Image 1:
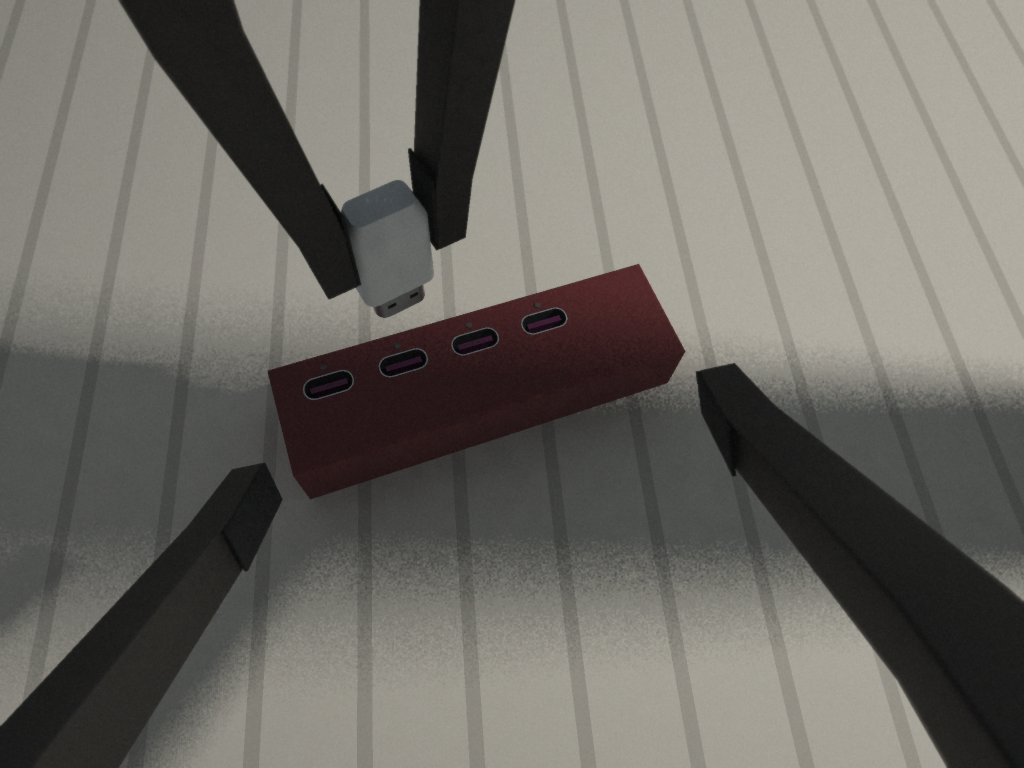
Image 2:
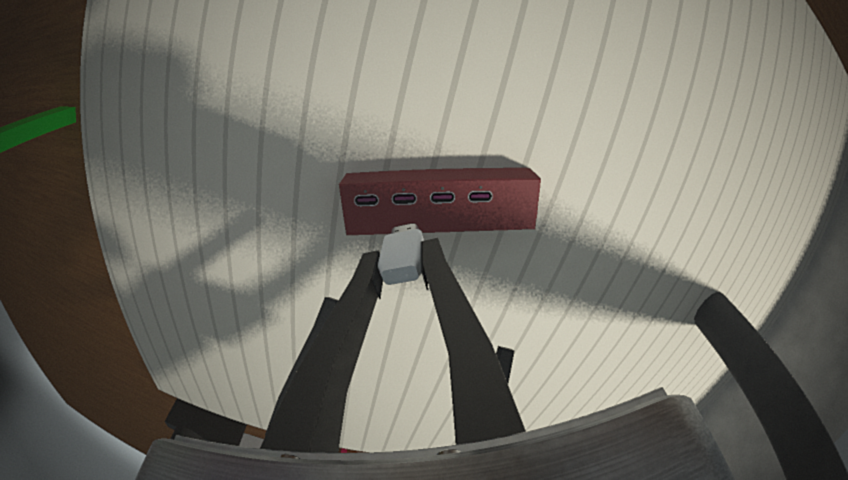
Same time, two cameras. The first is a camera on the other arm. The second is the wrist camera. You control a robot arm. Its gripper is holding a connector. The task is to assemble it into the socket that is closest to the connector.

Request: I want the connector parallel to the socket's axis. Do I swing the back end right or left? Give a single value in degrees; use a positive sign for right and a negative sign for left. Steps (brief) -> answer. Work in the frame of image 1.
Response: Tip at (399, 301)
30 mm back along its center line: (385, 232)
If it were straight, that would be at (386, 230)
The difference has a component of 2.0 px left
At about 4.41 px/mm, that's 2.0 / 4.41 = 0.5 mm
Its back end leans asin(0.5 / 30) = 1° that way, so its tip points right
Answer: 1

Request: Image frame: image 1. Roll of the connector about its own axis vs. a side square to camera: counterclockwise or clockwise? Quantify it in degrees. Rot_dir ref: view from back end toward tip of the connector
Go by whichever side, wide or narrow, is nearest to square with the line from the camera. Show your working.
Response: Across its tip, its midline runs from (375, 312) to (423, 289)
Square to the camera, that would run from (372, 306) to (426, 296)
So it's rolled about 18° counterclockwise
Answer: Counterclockwise, 18°

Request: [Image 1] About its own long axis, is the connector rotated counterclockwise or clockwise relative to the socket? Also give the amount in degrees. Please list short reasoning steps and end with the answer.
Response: Across its tip, its midline runs from (375, 312) to (423, 289)
Matched to the socket, that would run from (373, 308) to (425, 293)
So it's rolled about 11° counterclockwise
Answer: Counterclockwise, 11°

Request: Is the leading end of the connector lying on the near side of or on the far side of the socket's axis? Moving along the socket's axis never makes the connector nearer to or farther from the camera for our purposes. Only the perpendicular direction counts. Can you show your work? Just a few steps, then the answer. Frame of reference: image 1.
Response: Image 1: tip at (399, 301), socket at (403, 362)
Image 2: tip at (405, 230), socket at (404, 198)
Let g be the gap along the axis, d the offset away from image 1's camera, and s the offset to the right in image 1
s ≈ 2.2 mm
In image 1 it looks 16.4 mm out along the axis: 0.47 g + 0.88 d - 0.01 s = 16.4
In image 2 it looks 16.5 mm out along the axis: 0.37 g - 0.93 d - 0.04 s = 16.5
Solving: g = 39.2 mm, d = -2.3 mm
Answer: Near side

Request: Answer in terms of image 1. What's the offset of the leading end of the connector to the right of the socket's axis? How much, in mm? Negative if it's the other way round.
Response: 2.2

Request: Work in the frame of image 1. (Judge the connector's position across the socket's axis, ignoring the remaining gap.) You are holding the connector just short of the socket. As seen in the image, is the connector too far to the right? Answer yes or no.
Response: Yes

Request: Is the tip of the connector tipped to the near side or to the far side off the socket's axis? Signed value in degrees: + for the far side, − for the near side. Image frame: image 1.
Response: 1

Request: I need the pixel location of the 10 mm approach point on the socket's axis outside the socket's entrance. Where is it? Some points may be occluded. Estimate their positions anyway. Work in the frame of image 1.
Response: (400, 347)

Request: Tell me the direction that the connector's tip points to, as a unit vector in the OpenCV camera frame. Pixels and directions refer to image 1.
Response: [-0.03, 0.42, 0.91]

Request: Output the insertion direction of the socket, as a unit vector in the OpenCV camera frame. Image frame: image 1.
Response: [-0.05, 0.43, 0.90]

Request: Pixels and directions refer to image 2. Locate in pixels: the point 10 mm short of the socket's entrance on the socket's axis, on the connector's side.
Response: (403, 204)

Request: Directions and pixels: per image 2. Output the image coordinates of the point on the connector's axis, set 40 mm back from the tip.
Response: (399, 275)

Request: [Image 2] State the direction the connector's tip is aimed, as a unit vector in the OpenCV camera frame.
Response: [0.02, -0.47, 0.88]

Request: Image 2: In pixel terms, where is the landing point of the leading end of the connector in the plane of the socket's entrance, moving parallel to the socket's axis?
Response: (407, 202)

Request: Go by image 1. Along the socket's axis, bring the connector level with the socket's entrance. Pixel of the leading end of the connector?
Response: (411, 367)

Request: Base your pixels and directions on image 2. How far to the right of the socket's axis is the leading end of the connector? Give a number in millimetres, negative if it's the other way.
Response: 2.3

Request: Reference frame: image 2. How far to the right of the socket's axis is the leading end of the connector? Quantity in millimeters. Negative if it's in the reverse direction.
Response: 2.3
